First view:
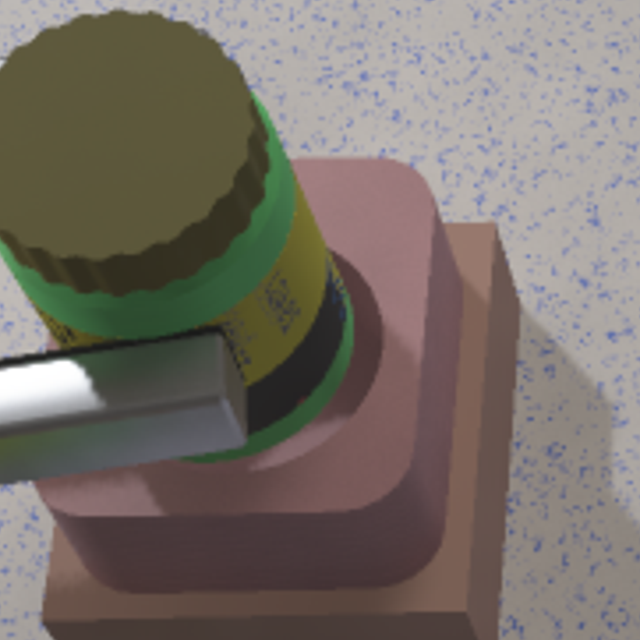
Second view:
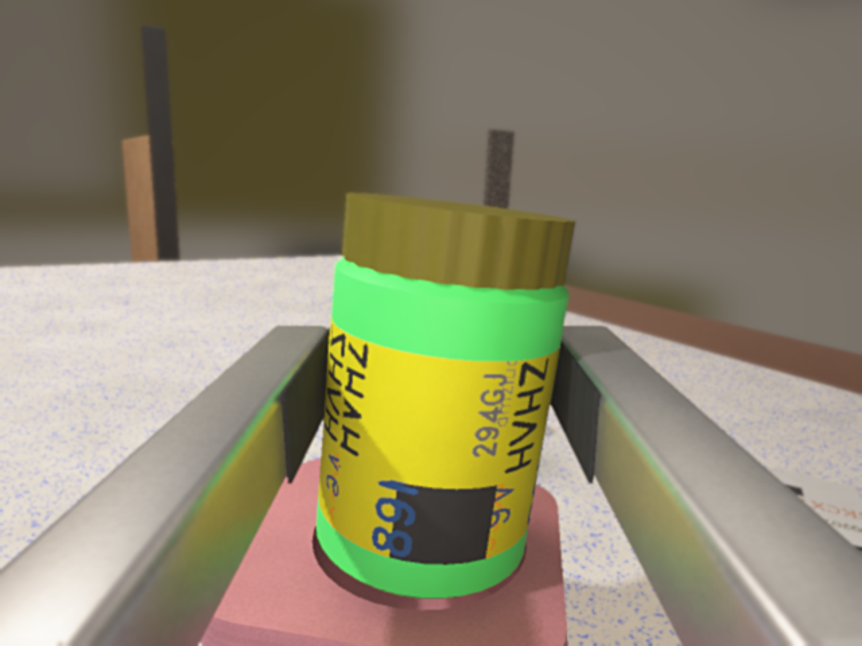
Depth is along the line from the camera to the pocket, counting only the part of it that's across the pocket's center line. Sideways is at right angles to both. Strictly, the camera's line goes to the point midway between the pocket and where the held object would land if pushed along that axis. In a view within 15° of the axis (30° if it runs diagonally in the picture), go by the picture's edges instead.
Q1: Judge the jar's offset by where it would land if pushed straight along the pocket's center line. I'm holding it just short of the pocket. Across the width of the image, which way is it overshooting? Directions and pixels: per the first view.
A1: To the left.
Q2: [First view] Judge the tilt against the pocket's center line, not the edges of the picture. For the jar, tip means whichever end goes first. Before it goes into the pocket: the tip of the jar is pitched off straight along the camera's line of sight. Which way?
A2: Away from the lens
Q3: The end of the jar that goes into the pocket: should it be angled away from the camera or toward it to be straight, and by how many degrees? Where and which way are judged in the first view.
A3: Toward the camera, 3.6°
